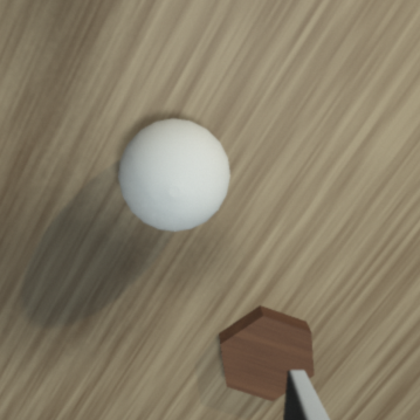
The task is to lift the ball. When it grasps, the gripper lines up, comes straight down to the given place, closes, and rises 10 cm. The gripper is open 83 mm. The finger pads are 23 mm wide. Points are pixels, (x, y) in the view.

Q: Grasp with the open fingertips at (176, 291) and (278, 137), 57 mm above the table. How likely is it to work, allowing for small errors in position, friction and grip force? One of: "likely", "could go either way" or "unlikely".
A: unlikely
